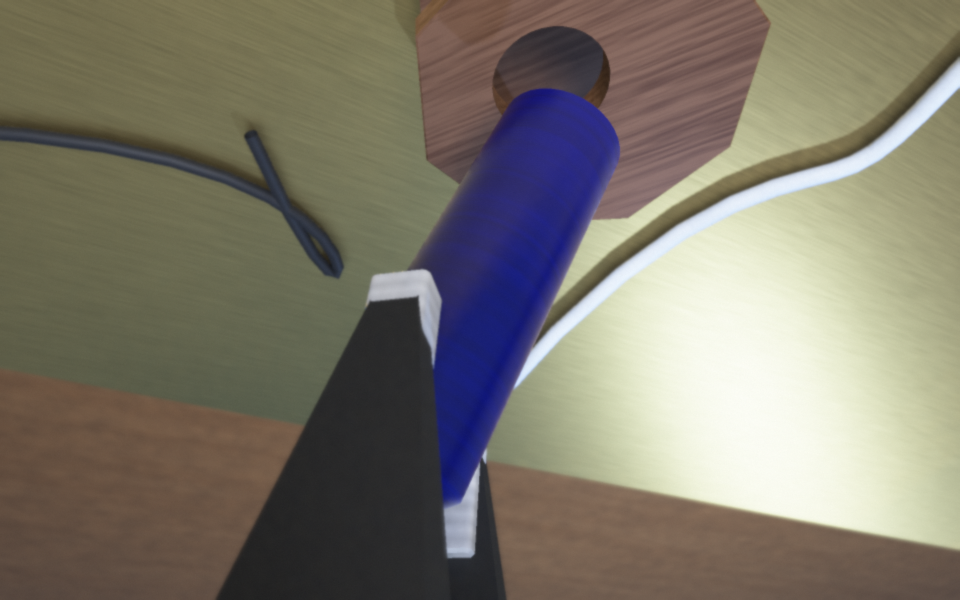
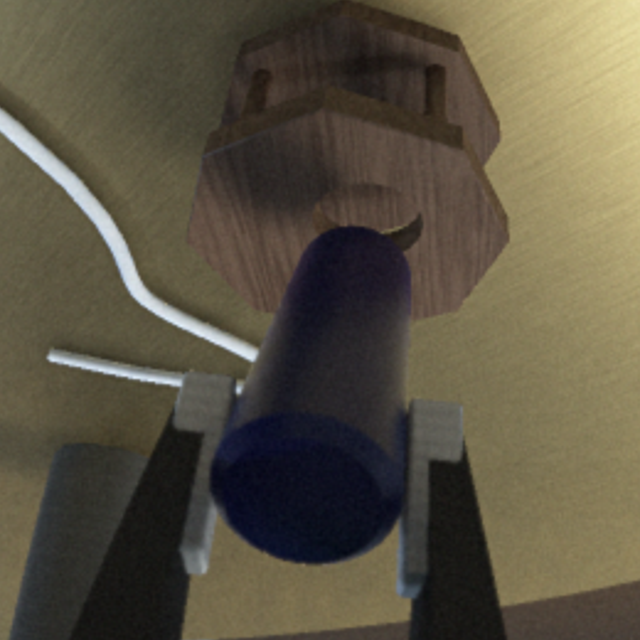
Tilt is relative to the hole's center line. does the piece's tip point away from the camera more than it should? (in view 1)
no

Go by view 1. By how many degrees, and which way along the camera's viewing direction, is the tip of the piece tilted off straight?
2° toward the camera

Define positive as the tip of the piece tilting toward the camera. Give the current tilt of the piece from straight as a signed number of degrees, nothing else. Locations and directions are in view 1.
2

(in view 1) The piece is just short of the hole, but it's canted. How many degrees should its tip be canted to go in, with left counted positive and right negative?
+30°

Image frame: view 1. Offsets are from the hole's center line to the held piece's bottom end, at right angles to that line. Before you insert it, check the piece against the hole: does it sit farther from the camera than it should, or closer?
Farther

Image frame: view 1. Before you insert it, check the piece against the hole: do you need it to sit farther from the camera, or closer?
Closer
